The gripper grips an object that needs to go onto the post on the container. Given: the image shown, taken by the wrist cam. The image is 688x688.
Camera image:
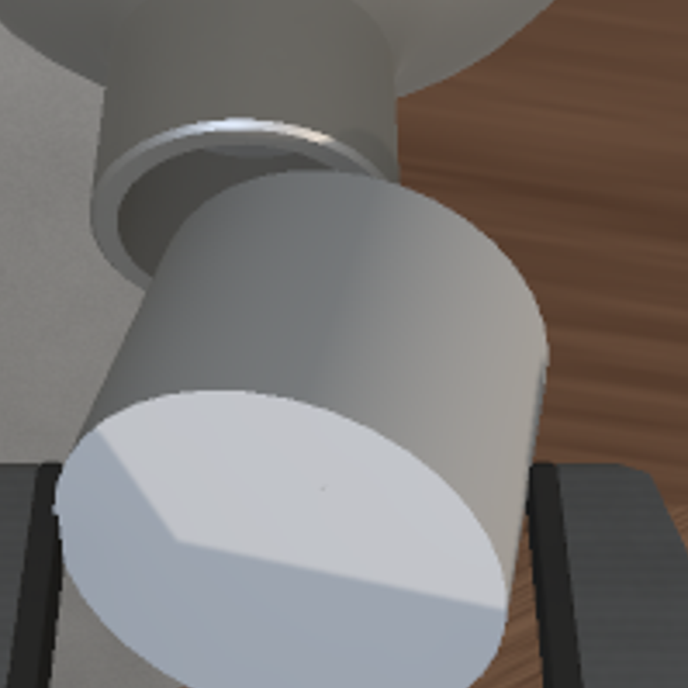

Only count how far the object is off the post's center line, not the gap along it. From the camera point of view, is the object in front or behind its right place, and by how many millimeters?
Behind, 4 mm

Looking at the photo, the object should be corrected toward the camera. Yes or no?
Yes

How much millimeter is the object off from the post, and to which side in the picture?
6 mm to the right

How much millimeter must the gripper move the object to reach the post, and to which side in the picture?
6 mm to the left

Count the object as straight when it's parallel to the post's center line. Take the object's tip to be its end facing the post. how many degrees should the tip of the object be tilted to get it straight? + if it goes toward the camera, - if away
+12°

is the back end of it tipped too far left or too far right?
left
